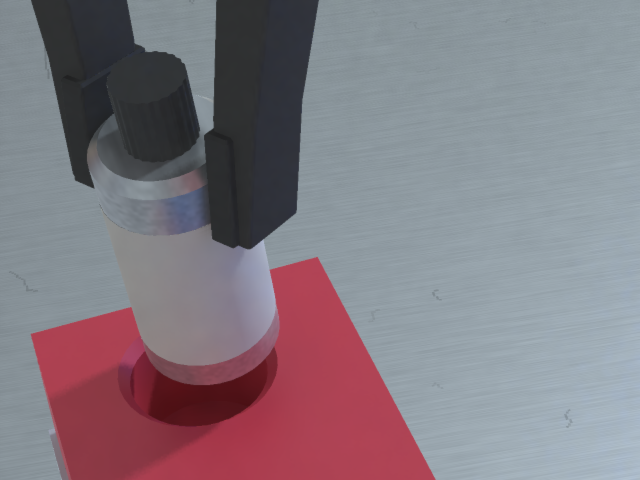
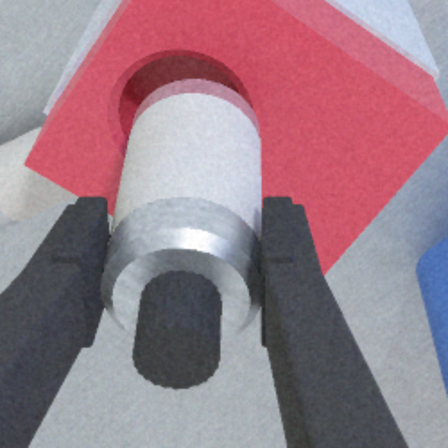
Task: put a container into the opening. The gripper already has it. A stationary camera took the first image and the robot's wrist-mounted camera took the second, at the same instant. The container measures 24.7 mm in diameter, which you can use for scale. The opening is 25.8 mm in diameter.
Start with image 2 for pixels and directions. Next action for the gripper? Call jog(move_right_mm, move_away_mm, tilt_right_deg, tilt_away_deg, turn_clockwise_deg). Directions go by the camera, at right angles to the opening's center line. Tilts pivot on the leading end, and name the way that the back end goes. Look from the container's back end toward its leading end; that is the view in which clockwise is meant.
jog(-3.5, 2.1, -2, -6, 0)
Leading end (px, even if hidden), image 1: (213, 338)
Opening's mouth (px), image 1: (197, 367)
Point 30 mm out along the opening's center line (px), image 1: (178, 244)
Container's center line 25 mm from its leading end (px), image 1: (189, 243)
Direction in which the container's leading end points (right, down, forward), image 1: [0.11, 0.69, 0.72]
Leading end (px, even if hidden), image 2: (196, 130)
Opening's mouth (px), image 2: (180, 119)
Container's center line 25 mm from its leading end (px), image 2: (189, 205)
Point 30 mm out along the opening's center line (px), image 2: (167, 189)
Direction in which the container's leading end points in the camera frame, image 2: [-0.02, -0.56, 0.83]
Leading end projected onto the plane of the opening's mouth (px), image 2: (199, 112)
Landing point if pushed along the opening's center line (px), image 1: (218, 371)

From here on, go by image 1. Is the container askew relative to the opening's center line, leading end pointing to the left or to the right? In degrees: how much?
4° right

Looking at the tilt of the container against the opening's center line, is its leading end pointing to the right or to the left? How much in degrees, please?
4° right

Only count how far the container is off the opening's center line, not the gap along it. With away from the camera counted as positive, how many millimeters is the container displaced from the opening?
-1.7 mm
